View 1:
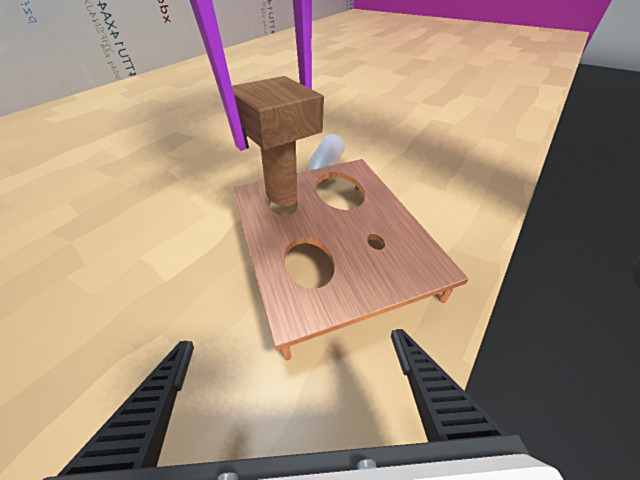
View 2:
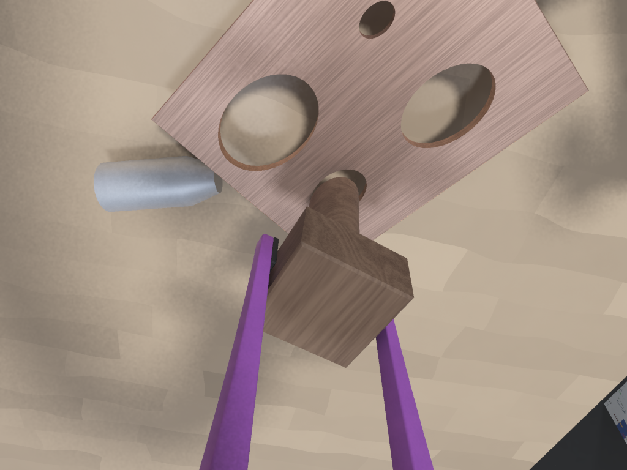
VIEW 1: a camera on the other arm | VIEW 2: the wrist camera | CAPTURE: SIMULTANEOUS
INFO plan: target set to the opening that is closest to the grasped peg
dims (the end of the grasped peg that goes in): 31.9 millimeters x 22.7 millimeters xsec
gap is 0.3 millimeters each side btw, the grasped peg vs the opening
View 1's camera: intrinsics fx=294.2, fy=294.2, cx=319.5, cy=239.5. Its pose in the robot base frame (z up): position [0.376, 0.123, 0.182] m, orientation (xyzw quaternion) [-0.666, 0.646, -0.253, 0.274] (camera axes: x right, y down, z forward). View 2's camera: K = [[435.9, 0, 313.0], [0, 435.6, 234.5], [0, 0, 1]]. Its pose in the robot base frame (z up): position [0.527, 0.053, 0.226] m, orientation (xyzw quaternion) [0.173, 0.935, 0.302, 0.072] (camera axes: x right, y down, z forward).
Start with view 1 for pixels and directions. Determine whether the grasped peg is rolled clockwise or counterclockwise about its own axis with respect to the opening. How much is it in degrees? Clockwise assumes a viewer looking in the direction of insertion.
17° counterclockwise

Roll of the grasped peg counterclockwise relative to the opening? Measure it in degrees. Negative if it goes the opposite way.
17

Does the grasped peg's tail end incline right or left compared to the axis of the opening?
Right

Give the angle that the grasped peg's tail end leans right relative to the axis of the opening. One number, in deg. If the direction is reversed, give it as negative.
3

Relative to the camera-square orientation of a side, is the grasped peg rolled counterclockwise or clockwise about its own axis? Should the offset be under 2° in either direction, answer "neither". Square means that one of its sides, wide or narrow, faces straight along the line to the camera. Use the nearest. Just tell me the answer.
Counterclockwise

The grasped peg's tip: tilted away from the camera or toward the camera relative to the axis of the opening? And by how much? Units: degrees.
1° toward

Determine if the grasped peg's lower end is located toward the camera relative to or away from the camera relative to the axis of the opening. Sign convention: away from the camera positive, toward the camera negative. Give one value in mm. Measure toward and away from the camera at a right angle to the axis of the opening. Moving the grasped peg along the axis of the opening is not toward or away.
3.5
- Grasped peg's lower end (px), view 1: (281, 194)
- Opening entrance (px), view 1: (283, 203)
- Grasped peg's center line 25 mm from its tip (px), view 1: (279, 167)
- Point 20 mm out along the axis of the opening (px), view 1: (280, 182)
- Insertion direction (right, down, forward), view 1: [0.02, 0.69, 0.72]
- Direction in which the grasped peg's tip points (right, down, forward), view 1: [-0.03, 0.71, 0.71]
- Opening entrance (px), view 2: (338, 193)
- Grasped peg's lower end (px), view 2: (333, 203)
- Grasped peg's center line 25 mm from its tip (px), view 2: (331, 230)
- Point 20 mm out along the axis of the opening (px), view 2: (339, 214)
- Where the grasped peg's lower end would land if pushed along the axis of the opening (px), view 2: (333, 197)
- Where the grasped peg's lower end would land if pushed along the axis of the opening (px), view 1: (282, 200)
